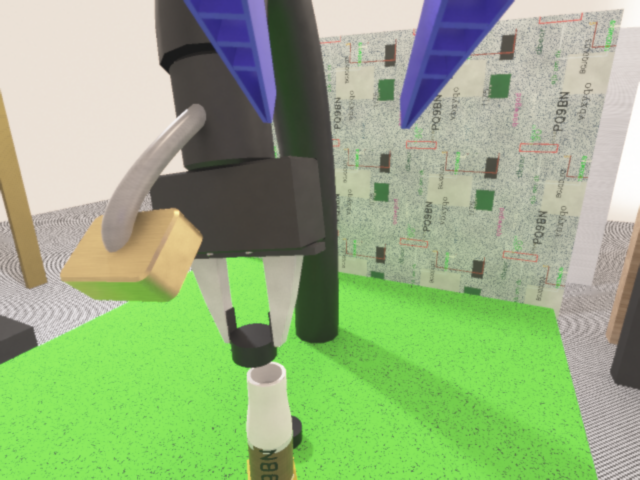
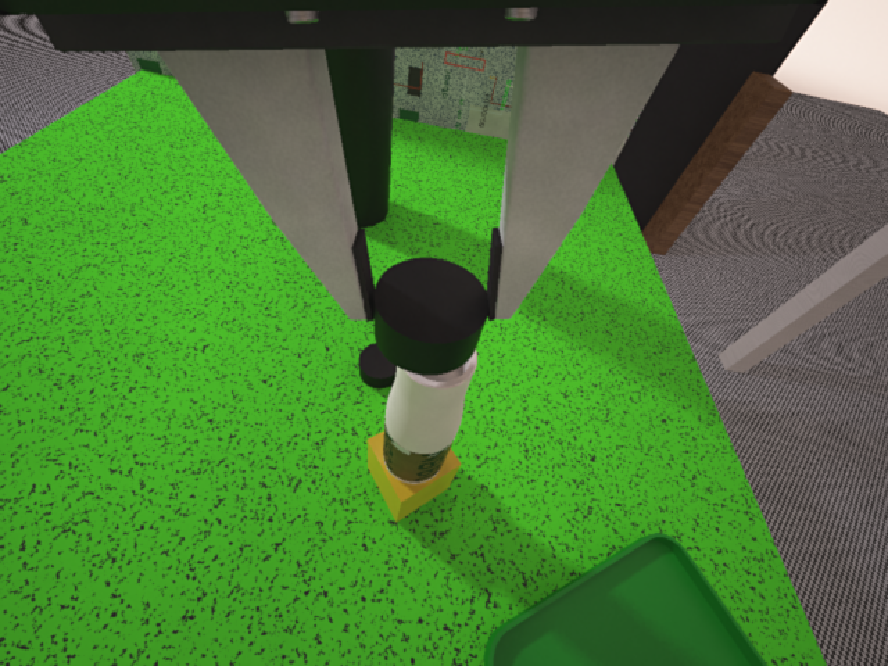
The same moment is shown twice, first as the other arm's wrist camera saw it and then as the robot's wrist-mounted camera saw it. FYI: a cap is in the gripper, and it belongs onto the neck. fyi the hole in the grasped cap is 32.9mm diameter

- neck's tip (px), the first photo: (266, 373)
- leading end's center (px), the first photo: (254, 354)
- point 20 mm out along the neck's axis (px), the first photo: (265, 352)
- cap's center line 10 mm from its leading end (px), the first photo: (254, 343)
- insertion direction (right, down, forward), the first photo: [0.00, 0.95, 0.31]
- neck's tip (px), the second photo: (438, 353)
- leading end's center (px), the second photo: (426, 331)
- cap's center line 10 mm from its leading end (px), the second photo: (430, 312)
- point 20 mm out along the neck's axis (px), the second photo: (446, 321)
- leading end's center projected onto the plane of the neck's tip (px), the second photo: (421, 361)
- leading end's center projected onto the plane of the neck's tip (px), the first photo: (256, 374)
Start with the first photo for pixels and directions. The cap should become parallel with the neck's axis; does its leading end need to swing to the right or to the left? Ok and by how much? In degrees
0°
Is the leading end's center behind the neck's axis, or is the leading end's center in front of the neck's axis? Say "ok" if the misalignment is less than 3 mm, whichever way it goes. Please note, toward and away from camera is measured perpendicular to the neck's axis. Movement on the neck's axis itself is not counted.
ok
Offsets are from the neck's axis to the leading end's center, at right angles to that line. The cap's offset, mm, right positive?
-8.4 mm
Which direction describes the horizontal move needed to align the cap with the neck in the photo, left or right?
Right
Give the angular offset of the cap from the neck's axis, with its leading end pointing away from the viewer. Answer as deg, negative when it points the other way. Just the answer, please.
0
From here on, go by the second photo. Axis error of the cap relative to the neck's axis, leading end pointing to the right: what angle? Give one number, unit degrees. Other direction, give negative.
0
